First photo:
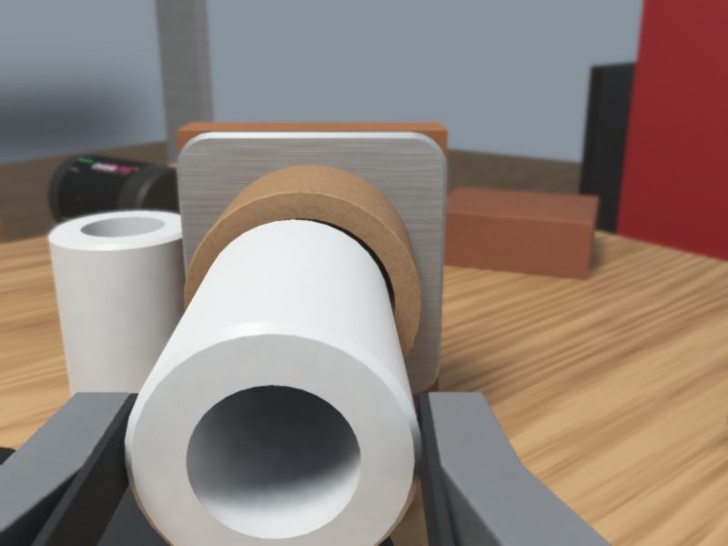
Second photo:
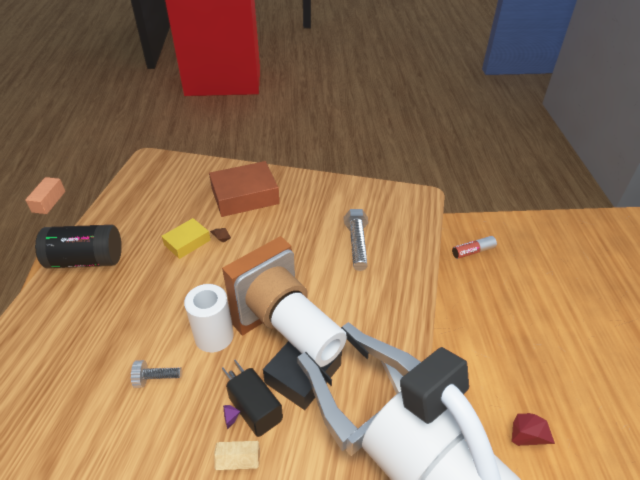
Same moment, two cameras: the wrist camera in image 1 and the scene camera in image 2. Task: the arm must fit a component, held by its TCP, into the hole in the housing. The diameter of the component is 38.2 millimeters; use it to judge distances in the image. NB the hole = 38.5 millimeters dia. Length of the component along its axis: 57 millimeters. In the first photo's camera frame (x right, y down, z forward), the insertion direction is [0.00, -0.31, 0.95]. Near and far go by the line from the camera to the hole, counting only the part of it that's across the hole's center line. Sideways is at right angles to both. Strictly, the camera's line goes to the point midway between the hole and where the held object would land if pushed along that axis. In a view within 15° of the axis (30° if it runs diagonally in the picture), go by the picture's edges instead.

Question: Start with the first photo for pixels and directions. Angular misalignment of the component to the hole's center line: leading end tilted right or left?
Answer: left
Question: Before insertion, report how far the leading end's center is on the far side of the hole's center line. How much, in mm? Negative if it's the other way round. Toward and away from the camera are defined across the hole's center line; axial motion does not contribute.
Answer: -1
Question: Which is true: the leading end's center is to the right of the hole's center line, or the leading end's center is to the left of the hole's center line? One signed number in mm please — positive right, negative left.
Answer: -1
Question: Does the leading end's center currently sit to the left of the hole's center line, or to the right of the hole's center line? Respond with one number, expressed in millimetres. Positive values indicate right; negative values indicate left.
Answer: -1
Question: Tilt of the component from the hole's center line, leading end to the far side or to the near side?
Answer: far side
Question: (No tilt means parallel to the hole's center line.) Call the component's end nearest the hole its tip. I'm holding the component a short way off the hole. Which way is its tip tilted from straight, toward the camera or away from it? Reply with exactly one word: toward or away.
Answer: away
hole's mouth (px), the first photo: [303, 308]
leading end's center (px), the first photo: [295, 312]
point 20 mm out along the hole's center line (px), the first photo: [294, 347]
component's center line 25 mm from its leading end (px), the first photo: [288, 362]
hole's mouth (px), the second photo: [286, 307]
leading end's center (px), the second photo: [288, 310]
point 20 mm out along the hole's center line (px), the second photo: [299, 321]
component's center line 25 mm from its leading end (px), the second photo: [306, 327]
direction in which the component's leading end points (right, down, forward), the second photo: [-0.67, -0.51, 0.55]
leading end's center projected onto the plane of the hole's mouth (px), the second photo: [285, 307]
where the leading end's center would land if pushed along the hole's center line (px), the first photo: [297, 304]
